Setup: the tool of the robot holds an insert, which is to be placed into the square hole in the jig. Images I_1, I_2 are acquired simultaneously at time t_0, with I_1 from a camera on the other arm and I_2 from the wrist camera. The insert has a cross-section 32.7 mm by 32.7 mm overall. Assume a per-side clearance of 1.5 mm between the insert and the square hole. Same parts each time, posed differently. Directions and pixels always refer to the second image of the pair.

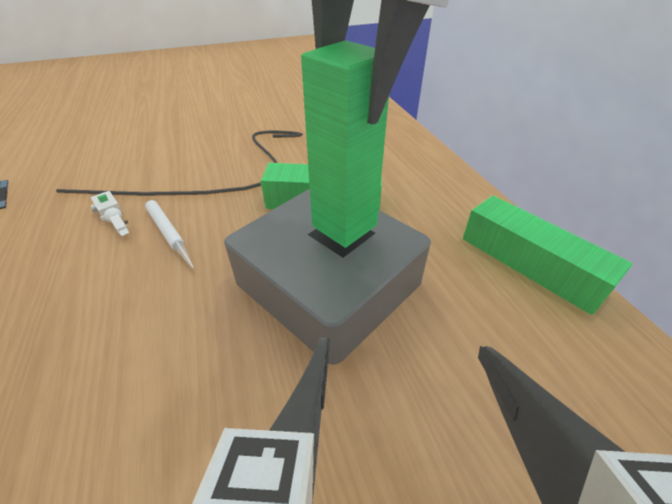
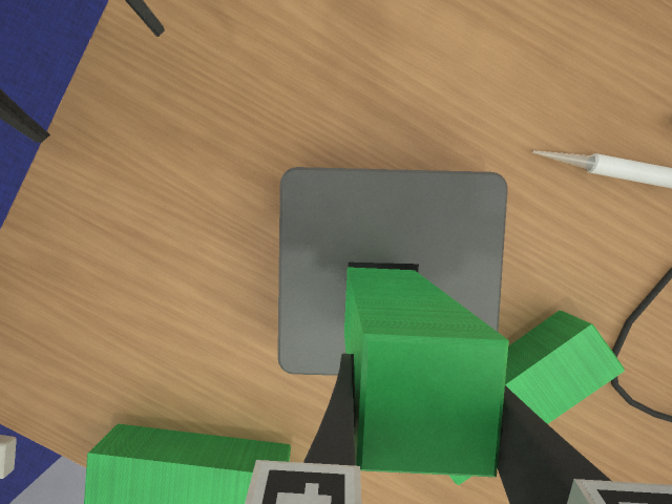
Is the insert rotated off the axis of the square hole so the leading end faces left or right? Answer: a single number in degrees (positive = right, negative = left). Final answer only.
0

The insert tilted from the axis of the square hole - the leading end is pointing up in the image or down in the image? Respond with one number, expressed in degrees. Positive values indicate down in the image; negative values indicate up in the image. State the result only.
0

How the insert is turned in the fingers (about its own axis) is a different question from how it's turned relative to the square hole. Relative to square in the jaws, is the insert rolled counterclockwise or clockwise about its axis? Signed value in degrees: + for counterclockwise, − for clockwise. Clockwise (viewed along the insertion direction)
0

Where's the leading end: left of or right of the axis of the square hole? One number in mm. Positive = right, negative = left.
-2.6
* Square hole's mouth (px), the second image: x=382, y=297

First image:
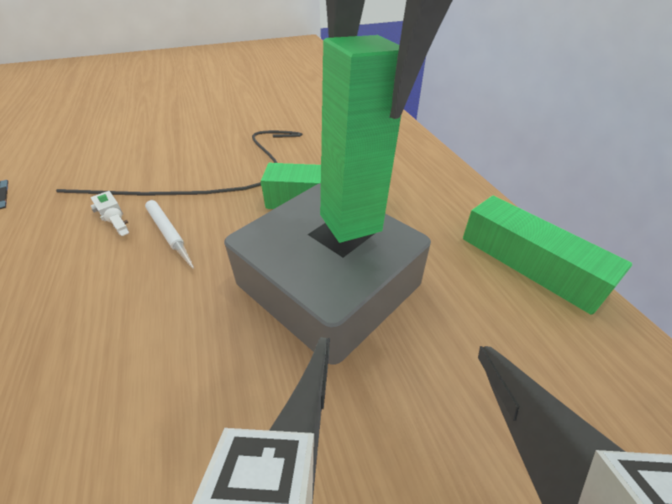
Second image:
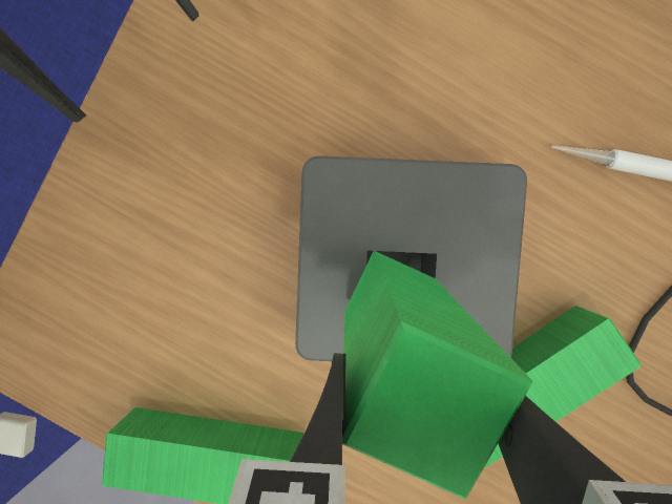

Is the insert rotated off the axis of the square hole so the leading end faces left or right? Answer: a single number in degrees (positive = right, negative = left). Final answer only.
1

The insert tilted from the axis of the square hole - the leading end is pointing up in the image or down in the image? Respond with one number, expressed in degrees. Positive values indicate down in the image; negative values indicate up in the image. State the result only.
-3

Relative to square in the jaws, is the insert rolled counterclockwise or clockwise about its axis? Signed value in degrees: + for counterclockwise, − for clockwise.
-22

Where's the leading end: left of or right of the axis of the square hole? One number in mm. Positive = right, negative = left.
-6.6
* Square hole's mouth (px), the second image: x=399, y=286
